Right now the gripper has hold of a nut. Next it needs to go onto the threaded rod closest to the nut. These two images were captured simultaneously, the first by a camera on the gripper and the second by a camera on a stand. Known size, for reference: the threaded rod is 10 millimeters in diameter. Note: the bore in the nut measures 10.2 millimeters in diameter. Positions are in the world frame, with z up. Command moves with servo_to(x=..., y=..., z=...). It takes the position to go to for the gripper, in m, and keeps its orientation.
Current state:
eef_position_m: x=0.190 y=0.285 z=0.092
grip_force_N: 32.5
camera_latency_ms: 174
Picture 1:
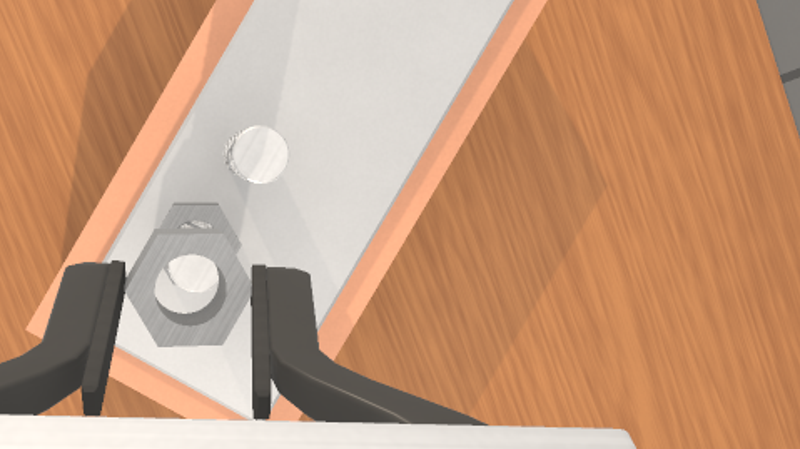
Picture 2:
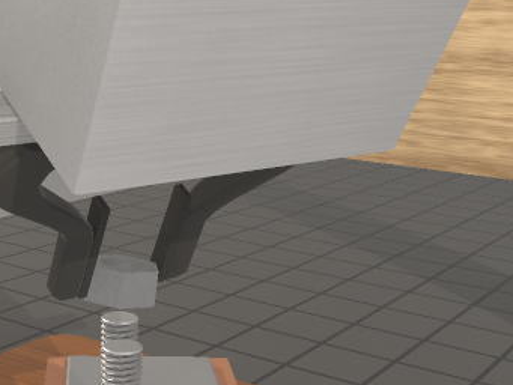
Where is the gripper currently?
x=0.190 y=0.285 z=0.092
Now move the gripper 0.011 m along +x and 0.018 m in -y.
servo_to(x=0.201, y=0.267, z=0.092)
